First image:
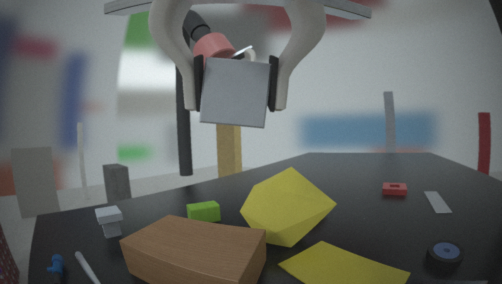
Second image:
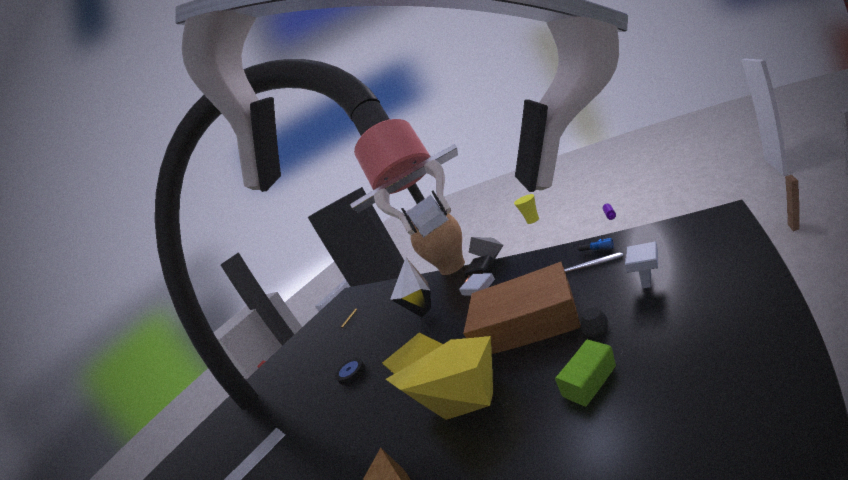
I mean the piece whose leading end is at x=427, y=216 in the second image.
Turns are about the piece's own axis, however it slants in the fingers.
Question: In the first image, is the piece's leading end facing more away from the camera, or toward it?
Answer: away

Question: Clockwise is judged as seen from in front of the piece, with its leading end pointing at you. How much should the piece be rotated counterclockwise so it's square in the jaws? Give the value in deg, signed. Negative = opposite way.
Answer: -6

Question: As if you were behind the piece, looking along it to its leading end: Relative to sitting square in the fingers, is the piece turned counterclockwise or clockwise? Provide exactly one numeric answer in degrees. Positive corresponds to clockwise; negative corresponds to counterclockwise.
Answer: 6
